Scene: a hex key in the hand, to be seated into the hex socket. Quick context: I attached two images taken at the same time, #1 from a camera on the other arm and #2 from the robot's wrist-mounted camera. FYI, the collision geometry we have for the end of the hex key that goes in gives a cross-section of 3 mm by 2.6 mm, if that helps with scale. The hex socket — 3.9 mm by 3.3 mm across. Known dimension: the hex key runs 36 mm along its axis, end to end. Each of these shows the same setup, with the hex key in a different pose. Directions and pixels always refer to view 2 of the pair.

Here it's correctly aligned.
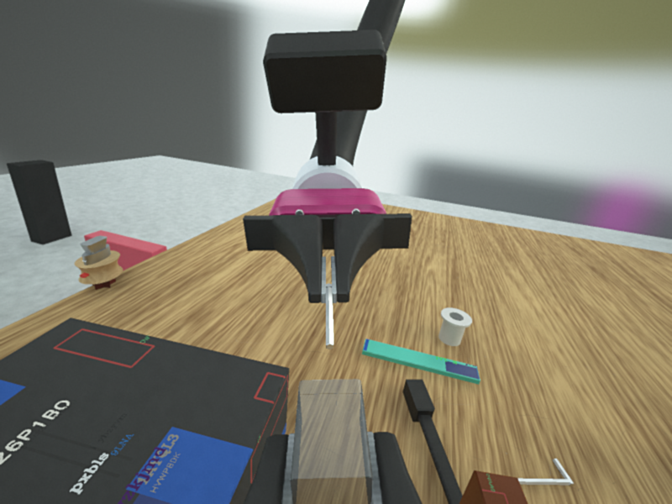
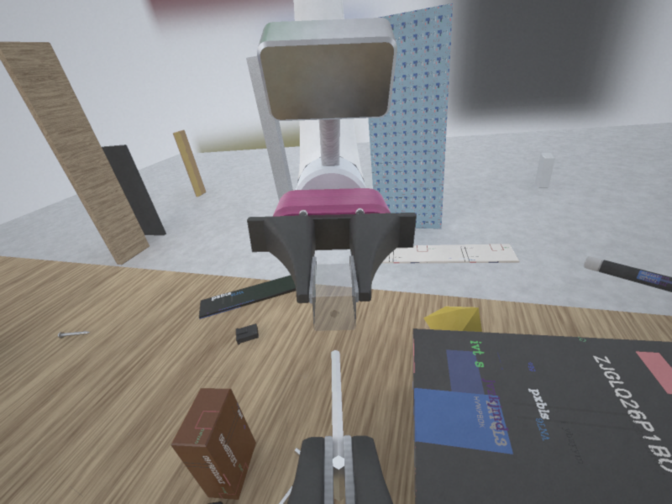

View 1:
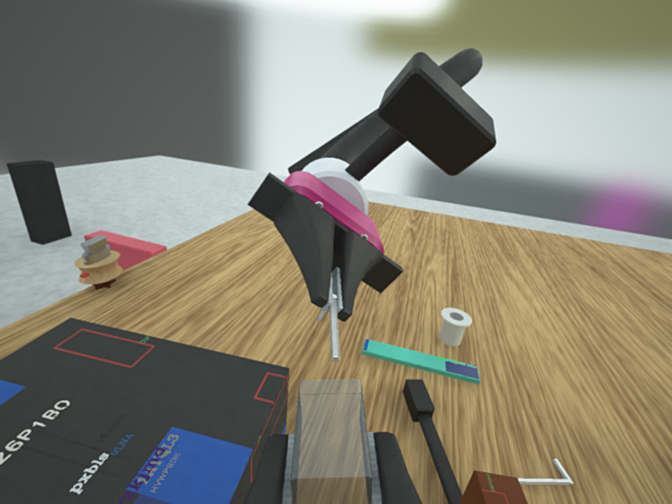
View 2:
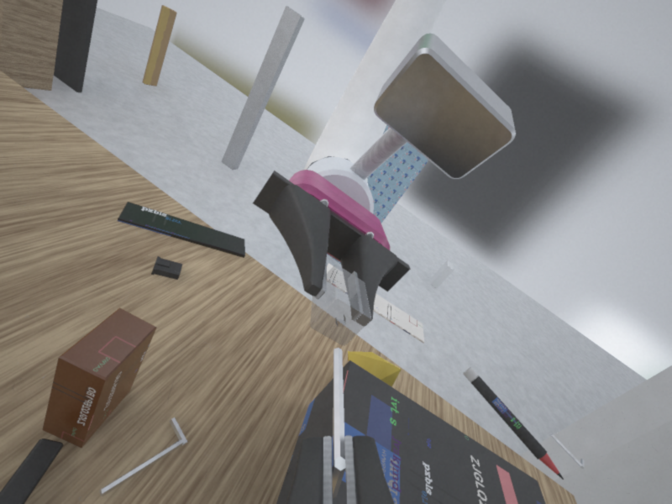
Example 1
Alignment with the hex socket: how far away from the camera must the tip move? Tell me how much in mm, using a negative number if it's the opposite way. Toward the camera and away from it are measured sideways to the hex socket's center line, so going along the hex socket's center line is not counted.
+1.1
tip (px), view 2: (337, 350)
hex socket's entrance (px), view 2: (340, 323)
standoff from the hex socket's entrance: 14.6 mm

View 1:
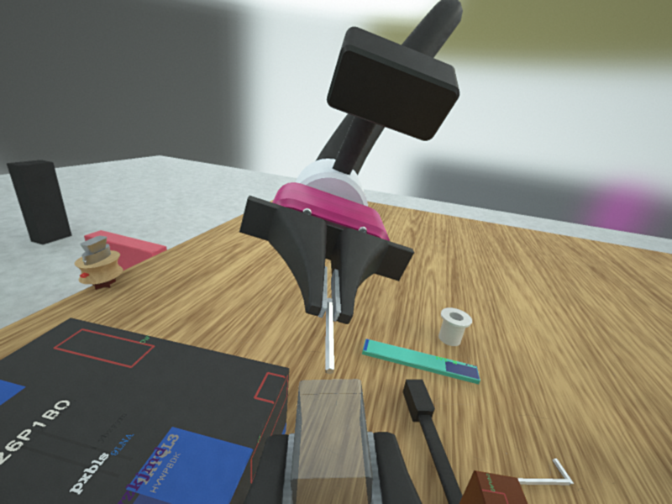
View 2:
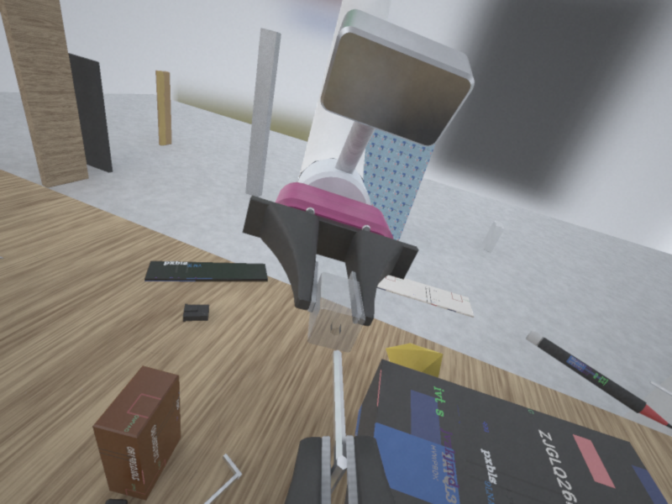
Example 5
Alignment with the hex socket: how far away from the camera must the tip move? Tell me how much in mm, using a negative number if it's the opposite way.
-0.2
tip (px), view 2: (336, 353)
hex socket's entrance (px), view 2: (335, 331)
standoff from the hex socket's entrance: 10.1 mm

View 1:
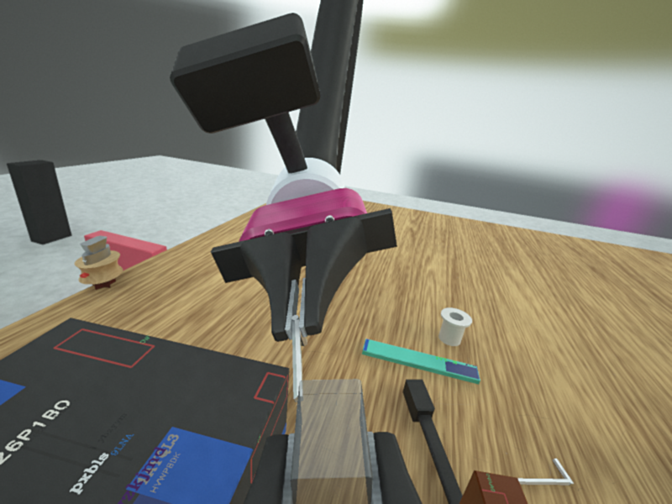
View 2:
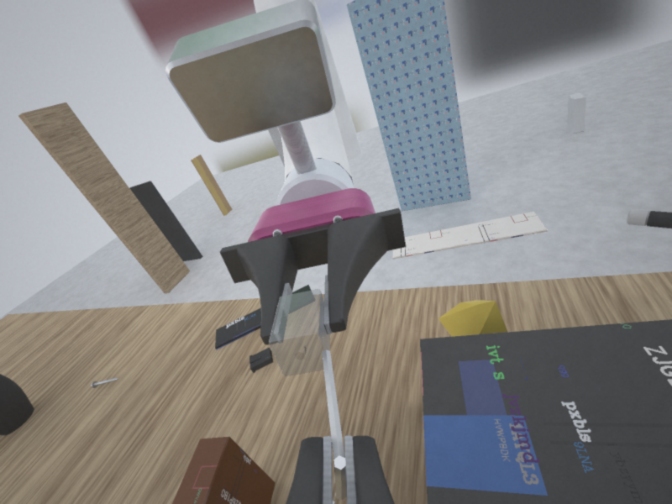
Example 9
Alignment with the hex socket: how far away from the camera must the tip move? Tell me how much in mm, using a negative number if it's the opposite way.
+2.7
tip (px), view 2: (326, 352)
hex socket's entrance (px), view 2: (299, 356)
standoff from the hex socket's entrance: 0.5 mm

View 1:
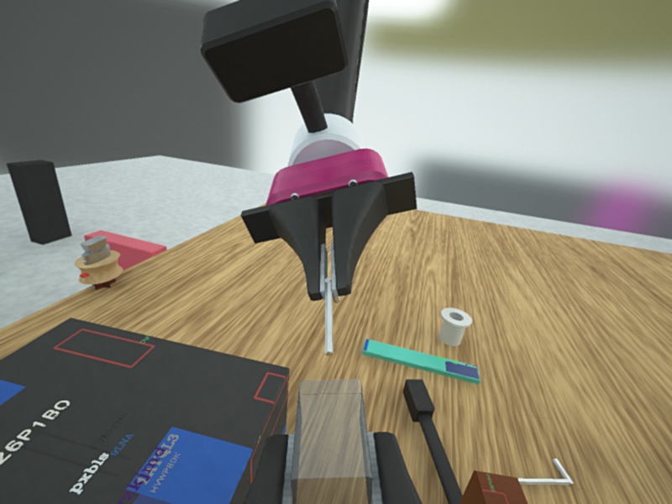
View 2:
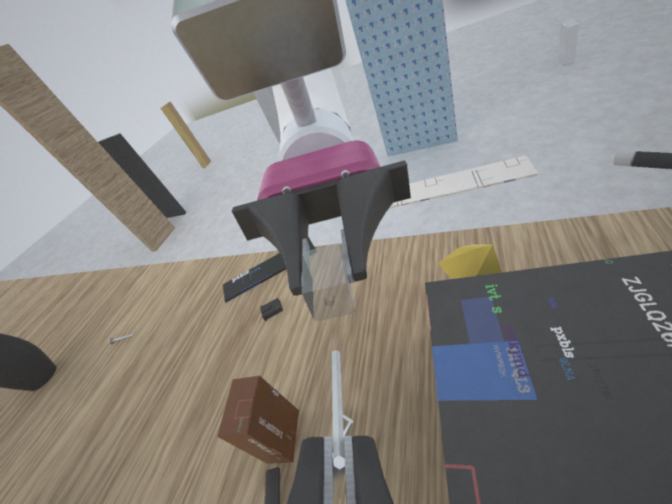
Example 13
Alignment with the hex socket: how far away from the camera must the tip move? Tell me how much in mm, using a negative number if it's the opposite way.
-2.6
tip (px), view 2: (335, 353)
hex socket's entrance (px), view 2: (329, 303)
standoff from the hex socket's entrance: 19.6 mm

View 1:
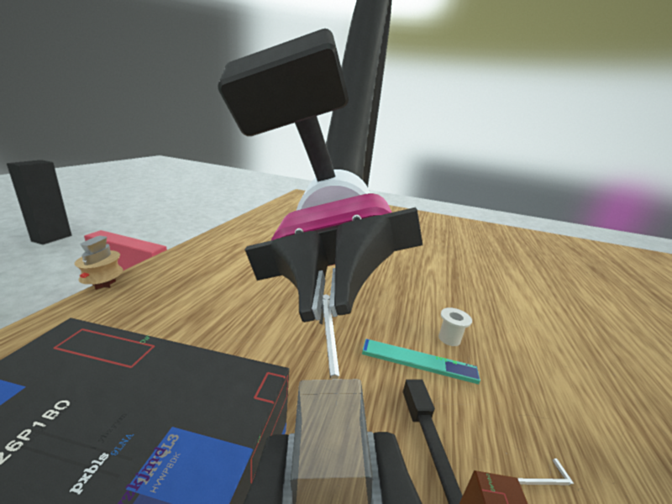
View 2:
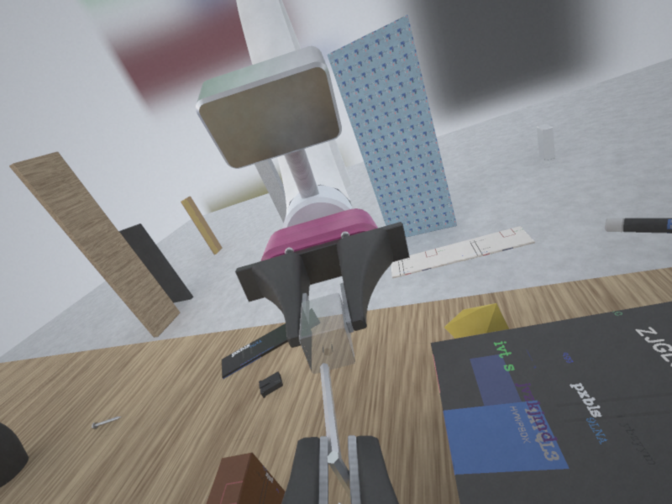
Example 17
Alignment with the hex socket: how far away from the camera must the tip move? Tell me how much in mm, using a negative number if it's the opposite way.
+0.1
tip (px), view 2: (324, 366)
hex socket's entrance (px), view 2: (327, 351)
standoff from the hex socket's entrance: 7.3 mm
